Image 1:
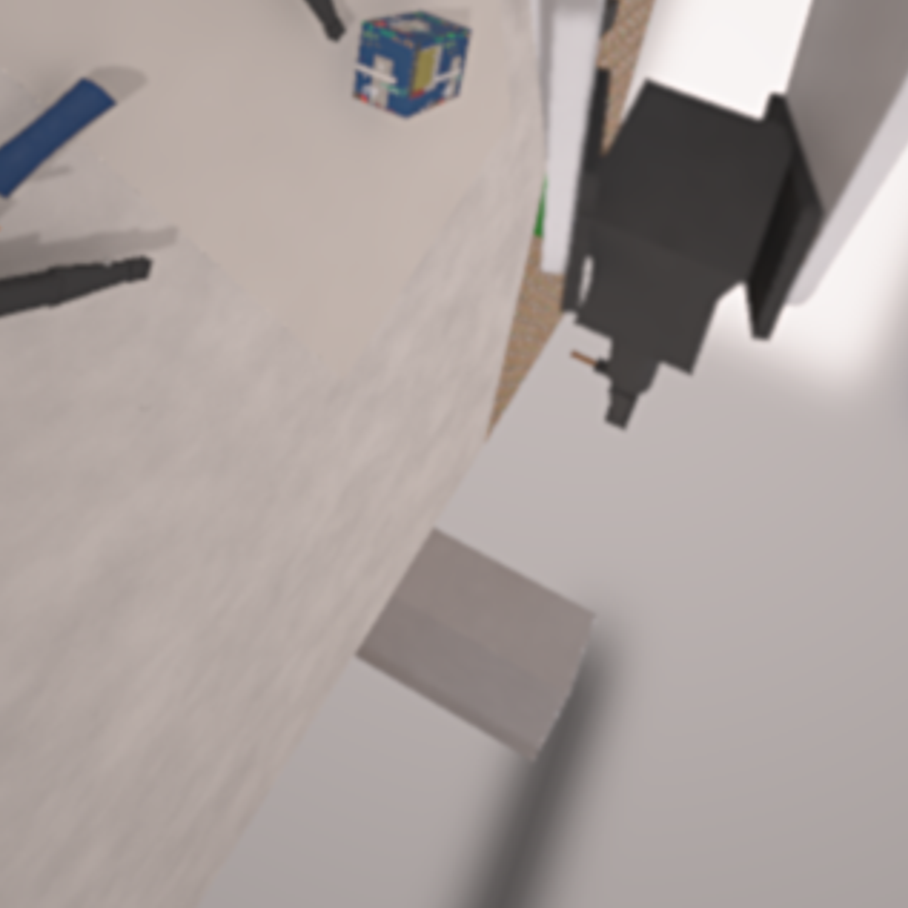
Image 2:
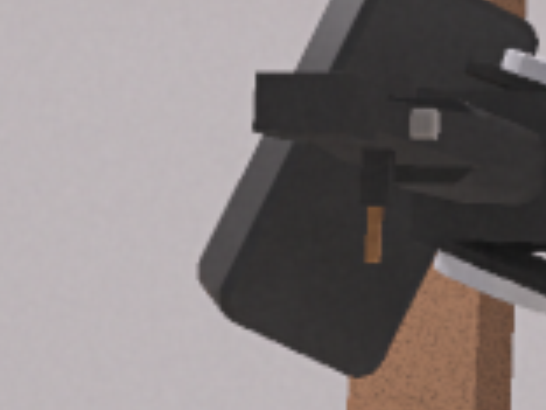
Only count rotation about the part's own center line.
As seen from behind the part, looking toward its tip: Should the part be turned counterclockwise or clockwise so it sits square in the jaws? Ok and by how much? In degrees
18° counterclockwise
